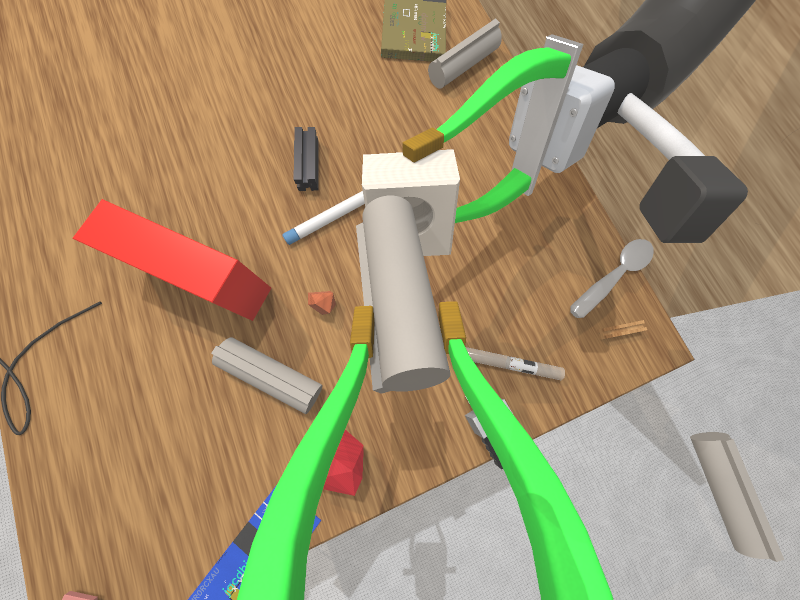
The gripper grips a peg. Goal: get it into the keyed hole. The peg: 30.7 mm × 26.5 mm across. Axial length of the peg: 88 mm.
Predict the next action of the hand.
Swing the peg's rear end 6 degrees left and 3 degrees toward the camera, pivoting on its tip. Roll it 25 degrees clockwise, as seen from its rear end. Move the peg 10.9 mm right and 7.8 mm away from the camera. Then push it straight in.
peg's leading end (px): (388, 215)
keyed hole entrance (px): (408, 218)
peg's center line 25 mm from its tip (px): (394, 252)
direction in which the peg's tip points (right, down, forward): [-0.14, -0.85, 0.51]
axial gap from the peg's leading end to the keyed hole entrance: 5.9 mm
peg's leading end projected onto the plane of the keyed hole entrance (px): (387, 208)
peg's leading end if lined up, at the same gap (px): (409, 225)
